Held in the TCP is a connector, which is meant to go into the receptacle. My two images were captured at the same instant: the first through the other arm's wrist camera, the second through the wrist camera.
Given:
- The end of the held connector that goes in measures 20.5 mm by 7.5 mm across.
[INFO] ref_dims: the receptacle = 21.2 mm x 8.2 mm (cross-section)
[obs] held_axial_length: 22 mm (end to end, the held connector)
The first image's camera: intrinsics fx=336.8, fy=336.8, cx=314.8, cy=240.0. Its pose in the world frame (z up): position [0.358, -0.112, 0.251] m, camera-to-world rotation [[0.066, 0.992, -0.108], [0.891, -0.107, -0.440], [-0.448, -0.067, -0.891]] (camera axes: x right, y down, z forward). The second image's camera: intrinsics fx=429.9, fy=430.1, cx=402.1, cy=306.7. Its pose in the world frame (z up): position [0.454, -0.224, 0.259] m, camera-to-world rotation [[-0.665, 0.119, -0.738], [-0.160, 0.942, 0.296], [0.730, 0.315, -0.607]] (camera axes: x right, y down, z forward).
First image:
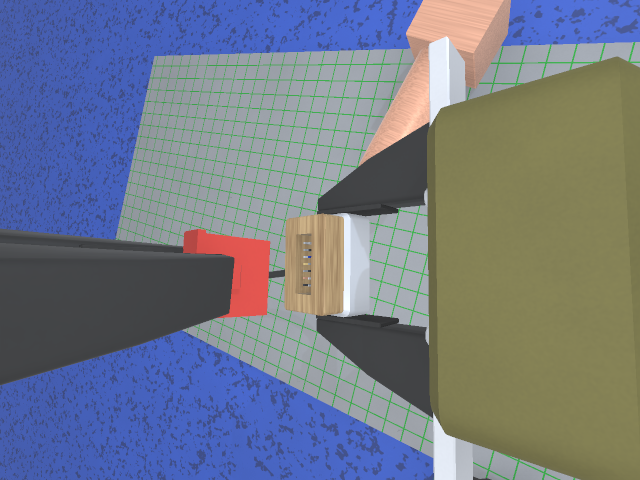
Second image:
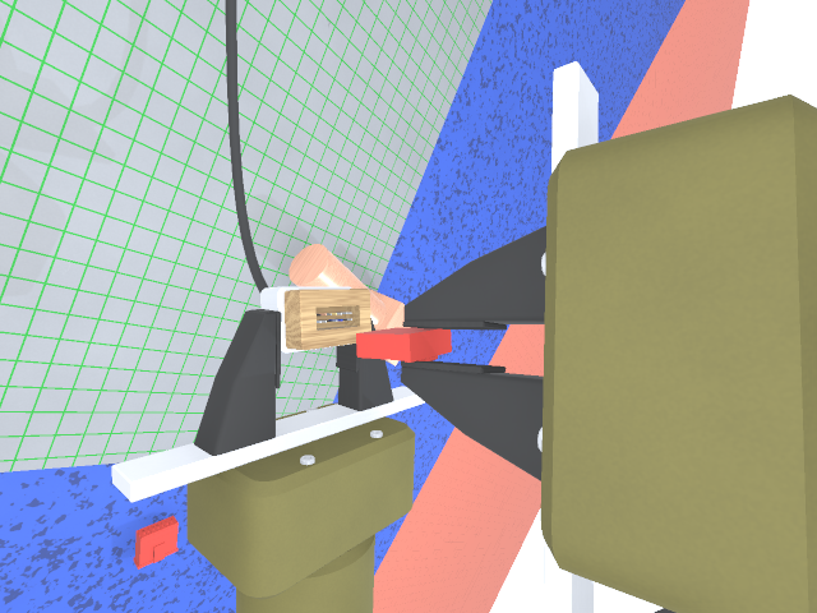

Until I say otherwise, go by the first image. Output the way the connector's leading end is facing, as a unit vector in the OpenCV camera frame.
[0.72, 0.10, 0.69]
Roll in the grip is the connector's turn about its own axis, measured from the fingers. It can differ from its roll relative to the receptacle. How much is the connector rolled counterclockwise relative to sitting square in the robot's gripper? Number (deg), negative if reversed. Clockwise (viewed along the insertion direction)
9
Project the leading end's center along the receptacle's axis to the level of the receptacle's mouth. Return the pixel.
(318, 276)
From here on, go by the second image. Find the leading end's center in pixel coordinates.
(377, 341)
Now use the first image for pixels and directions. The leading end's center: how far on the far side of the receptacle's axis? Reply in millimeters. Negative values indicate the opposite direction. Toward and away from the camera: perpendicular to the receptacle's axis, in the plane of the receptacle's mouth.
-7.8
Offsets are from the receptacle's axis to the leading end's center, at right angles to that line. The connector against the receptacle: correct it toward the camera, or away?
away
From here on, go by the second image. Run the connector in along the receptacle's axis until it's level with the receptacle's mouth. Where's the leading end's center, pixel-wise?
(331, 339)
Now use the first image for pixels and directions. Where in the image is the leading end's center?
(261, 277)
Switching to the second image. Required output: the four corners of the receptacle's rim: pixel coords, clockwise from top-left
(315, 307), (359, 305), (360, 326), (316, 330)
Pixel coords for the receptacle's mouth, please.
(339, 317)
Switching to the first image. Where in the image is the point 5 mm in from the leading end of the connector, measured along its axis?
(246, 276)
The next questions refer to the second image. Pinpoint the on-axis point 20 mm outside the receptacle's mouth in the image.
(378, 317)
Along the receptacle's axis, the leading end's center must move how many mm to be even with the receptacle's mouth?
23.0 mm
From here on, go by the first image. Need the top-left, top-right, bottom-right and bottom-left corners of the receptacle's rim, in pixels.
(296, 234), (311, 233), (310, 295), (295, 293)
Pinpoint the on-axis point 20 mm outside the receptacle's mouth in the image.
(255, 263)
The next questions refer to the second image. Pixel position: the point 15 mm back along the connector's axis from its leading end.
(414, 342)
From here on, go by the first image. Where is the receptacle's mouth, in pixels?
(303, 263)
